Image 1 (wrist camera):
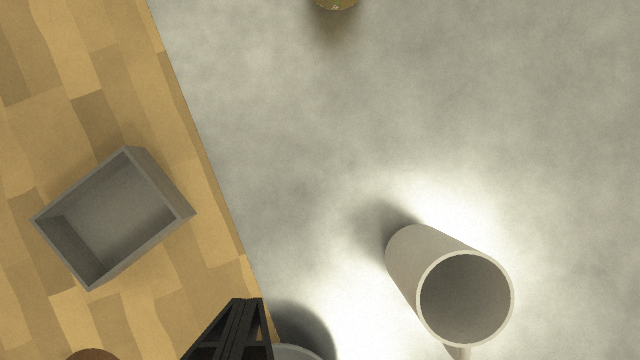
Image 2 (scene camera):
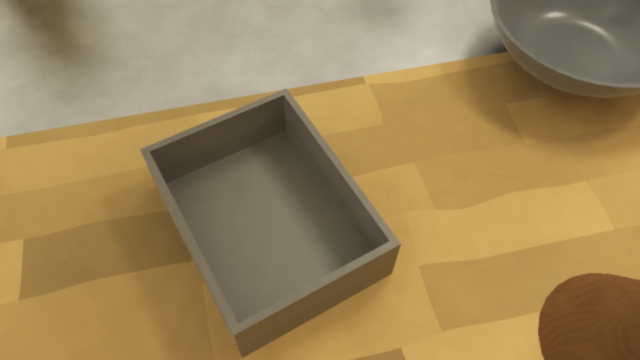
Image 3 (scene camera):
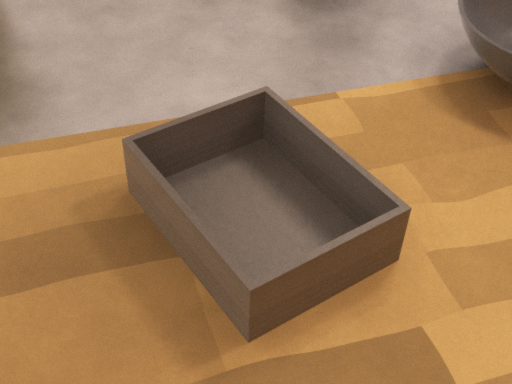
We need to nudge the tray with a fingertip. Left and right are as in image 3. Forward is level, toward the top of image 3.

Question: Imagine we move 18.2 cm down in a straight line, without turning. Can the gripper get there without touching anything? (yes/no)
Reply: yes
